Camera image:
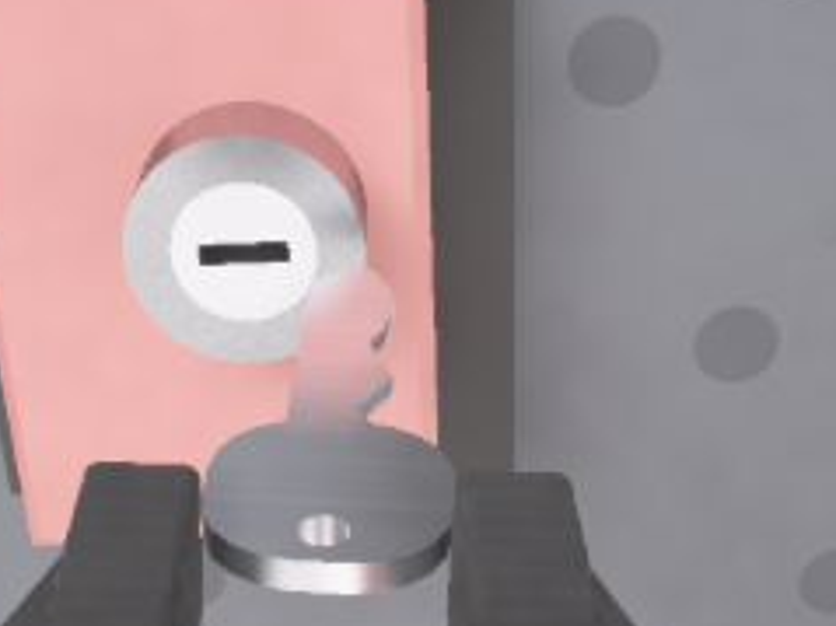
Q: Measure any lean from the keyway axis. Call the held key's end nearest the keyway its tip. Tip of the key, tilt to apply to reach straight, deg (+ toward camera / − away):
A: -3°

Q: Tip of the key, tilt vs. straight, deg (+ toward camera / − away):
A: 3°

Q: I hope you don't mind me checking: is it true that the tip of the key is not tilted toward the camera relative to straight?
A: No

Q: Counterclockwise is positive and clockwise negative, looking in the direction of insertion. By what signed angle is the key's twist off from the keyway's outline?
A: -5°

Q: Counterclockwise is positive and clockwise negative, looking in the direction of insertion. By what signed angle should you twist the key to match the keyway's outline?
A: +5°

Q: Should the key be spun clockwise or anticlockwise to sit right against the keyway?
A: anticlockwise

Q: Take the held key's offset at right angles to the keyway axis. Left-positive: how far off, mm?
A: -11.5 mm

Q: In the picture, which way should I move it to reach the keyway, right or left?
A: left

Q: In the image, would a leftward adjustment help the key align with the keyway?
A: Yes

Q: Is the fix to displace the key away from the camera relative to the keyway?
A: Yes

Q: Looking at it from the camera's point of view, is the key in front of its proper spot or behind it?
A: front

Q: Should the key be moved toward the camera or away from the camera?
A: away from the camera
